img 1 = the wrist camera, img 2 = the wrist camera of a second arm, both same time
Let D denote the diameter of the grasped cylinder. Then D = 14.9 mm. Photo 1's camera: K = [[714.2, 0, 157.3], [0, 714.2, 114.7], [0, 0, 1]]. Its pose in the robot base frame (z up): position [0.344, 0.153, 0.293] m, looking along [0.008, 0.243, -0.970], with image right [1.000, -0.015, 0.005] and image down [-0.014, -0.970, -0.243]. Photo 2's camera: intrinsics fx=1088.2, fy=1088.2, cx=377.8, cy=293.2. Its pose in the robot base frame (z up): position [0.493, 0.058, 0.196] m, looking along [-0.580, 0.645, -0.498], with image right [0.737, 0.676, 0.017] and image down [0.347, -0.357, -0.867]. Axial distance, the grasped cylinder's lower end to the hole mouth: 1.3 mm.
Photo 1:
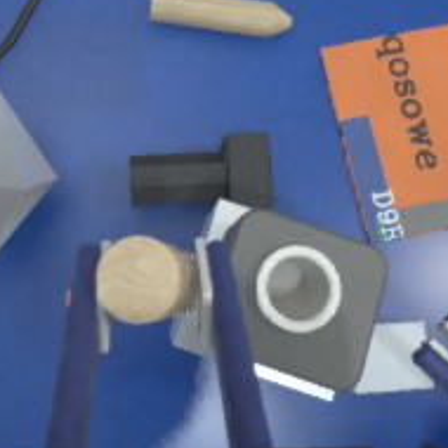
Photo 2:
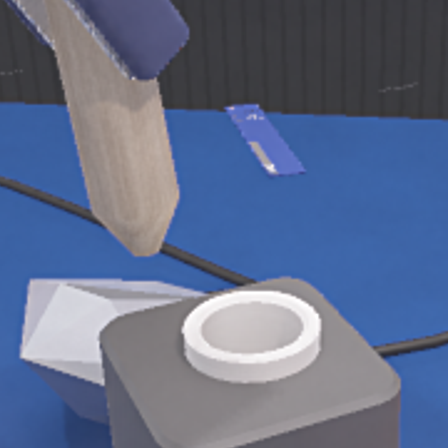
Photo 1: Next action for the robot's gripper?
Swing the grasped cylinder's back end 10.1° to the right, pivoting on its tip. Move the grasped cylinder 29.4 mm to the right and 1.3 mm toward the bottom of the picture. Then push it straight in.
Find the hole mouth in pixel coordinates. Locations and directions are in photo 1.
(299, 288)
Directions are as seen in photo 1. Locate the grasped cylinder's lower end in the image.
(183, 282)
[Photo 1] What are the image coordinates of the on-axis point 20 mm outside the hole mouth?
(316, 287)
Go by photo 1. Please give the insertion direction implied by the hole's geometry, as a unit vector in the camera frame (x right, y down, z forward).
[0.00, 0.24, 0.97]
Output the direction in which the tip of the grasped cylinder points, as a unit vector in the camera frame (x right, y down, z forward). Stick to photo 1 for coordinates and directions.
[0.17, 0.24, 0.96]
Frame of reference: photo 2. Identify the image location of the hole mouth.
(252, 323)
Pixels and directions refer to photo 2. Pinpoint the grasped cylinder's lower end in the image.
(146, 251)
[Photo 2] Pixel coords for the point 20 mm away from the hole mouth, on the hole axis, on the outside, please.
(246, 208)
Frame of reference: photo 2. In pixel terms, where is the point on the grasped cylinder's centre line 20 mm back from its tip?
(122, 140)
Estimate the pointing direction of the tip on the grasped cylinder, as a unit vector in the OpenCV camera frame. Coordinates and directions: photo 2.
[0.11, 0.91, 0.39]
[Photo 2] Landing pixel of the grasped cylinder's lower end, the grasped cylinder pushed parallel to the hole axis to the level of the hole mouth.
(147, 258)
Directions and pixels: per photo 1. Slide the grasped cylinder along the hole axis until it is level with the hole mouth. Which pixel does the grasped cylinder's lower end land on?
(183, 283)
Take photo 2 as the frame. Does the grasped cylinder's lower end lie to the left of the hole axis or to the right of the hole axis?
left
